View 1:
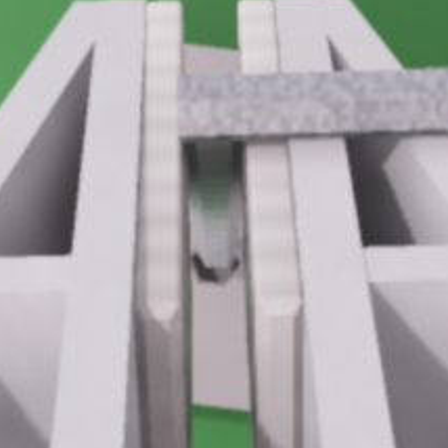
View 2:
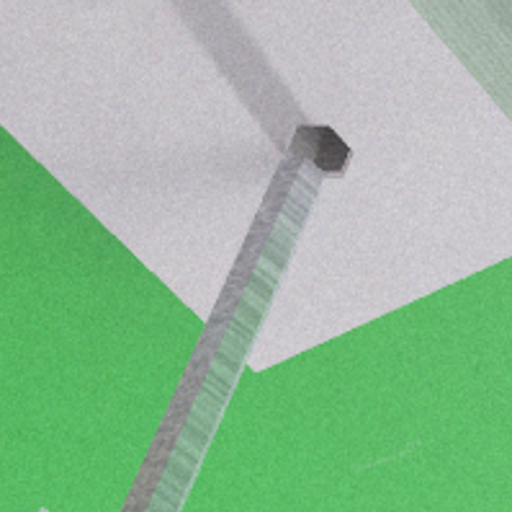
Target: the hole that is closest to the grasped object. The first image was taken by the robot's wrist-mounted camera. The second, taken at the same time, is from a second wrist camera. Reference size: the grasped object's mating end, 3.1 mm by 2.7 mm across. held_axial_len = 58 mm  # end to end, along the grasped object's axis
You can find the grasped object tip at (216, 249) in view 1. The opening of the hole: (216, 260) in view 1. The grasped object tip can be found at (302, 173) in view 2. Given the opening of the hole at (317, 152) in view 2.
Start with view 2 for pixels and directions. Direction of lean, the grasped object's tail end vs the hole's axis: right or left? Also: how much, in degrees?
Left, 1°
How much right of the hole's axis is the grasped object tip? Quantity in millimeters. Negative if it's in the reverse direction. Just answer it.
-0.4
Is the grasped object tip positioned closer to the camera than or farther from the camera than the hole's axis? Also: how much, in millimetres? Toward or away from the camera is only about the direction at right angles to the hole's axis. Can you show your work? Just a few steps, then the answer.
Leading end at (302, 173), hole at (317, 152)
Gap along the axis ≈ 1.3 mm
Pushed straight in, it lands at (308, 157)
Its miss has a component of 8.4 px farther from the camera
Scale that way ≈ 13.16 px/mm
Offset = 8.4 / 13.16 = 0.6 mm
Answer: Farther, 0.6 mm
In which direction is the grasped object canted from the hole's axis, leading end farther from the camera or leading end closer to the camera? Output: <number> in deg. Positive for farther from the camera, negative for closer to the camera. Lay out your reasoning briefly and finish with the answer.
Leading end at (302, 173)
20 mm back along its center line: (182, 441)
If it were straight, that would be at (194, 434)
The difference has a component of 11.0 px farther from the camera
At about 11.58 px/mm, that's 11.0 / 11.58 = 0.9 mm
Its tail end leans asin(0.9 / 20) = 3° that way, so its leading end points closer to the camera
Answer: -3
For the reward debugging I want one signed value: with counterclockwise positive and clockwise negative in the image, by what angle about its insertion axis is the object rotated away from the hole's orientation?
9°
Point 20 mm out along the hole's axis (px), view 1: (214, 244)
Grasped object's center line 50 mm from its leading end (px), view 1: (213, 132)
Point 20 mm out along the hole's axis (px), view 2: (210, 411)
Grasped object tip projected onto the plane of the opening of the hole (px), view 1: (217, 250)
